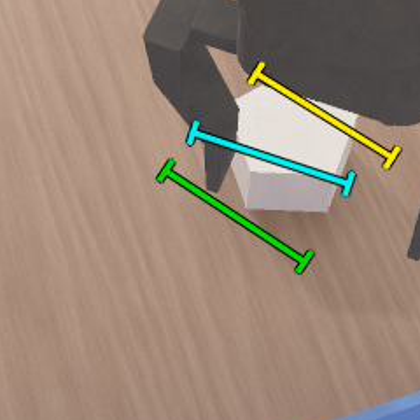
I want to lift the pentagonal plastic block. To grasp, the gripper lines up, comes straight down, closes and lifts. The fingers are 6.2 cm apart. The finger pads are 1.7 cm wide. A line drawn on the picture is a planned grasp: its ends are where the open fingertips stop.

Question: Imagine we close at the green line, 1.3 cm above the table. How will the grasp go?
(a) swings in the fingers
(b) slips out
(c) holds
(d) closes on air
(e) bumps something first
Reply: d
